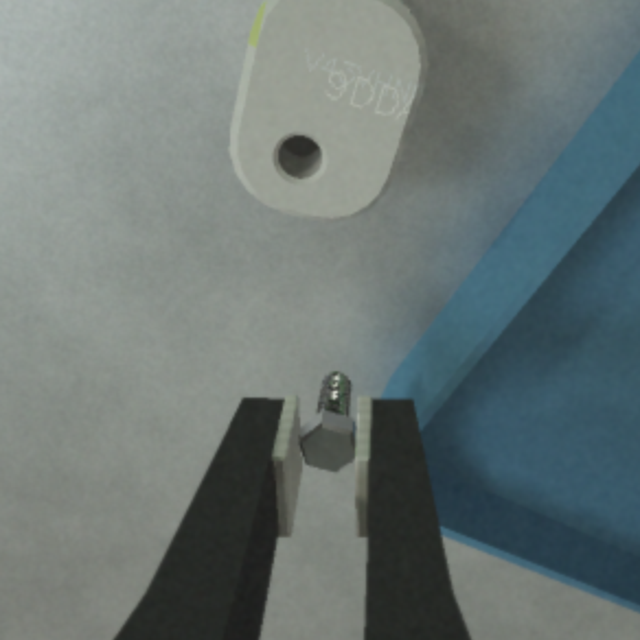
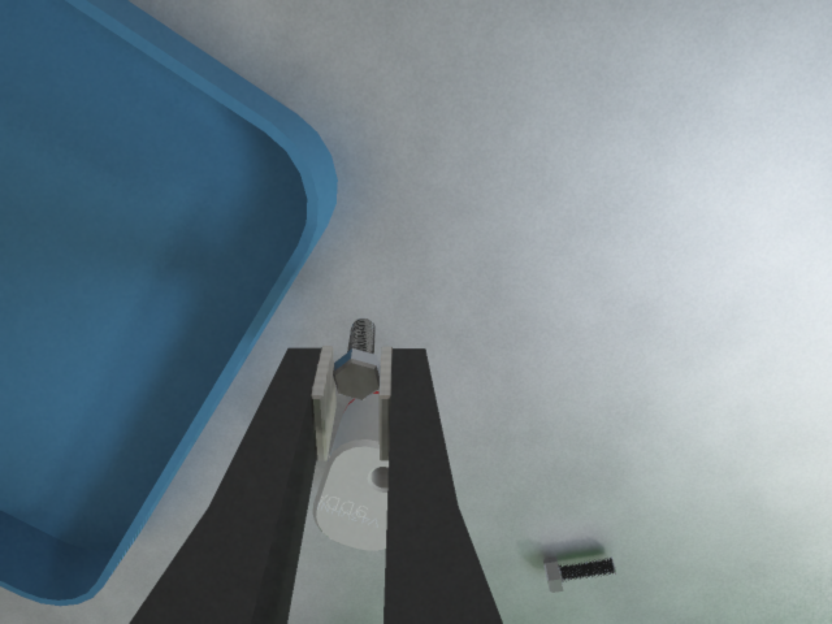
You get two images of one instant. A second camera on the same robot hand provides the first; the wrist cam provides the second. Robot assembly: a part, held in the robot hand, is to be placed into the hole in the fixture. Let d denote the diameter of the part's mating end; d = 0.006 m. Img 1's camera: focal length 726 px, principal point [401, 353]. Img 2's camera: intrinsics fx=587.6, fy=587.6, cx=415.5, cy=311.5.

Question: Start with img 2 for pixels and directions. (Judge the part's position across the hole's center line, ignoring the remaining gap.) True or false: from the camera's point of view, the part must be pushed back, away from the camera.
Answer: True
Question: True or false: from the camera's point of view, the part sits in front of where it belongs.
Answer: True
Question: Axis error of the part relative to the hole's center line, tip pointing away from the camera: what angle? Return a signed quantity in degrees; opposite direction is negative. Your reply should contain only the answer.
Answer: -4
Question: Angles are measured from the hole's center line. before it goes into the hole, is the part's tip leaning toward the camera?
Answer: yes
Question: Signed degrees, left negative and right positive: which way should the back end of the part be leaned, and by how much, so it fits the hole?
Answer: -6°
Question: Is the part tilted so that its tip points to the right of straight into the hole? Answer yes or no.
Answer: no
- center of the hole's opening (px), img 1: [300, 158]
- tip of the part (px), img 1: [336, 383]
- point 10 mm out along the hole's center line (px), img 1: [299, 180]
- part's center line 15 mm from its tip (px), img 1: [331, 426]
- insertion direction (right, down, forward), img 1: [-0.10, -0.55, 0.83]
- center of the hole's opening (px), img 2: [383, 479]
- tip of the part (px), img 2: [363, 328]
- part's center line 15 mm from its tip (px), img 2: [359, 362]
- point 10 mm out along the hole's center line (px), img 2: [379, 505]
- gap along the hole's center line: 0 mm
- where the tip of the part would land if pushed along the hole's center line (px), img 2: [363, 327]
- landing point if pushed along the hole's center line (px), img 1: [336, 382]
